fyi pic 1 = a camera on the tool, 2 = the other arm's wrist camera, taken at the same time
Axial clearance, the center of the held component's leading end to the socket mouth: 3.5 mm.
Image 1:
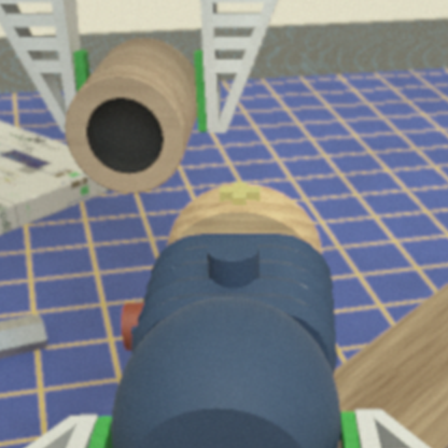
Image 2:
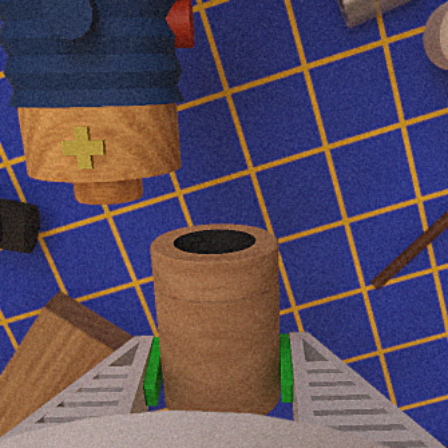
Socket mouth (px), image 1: (125, 136)
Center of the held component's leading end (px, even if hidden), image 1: (246, 243)
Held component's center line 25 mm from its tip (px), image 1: (240, 300)
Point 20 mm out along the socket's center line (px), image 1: (107, 169)
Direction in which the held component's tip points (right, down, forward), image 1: [-0.01, -0.57, 0.82]
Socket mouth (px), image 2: (214, 241)
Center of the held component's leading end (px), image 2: (109, 197)
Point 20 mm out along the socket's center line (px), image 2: (209, 134)
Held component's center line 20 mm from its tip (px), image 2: (98, 102)
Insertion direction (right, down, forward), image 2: [0.01, 0.91, 0.41]
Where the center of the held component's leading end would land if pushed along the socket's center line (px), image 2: (111, 213)
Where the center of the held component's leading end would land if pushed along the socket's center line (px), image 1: (247, 237)
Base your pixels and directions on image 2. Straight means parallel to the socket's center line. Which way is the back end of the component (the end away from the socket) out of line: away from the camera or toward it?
Away from the camera
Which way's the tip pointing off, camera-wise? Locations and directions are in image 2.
Toward the camera.
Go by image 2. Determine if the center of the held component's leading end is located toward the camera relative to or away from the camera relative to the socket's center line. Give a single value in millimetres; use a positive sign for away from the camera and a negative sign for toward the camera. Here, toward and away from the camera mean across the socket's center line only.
26
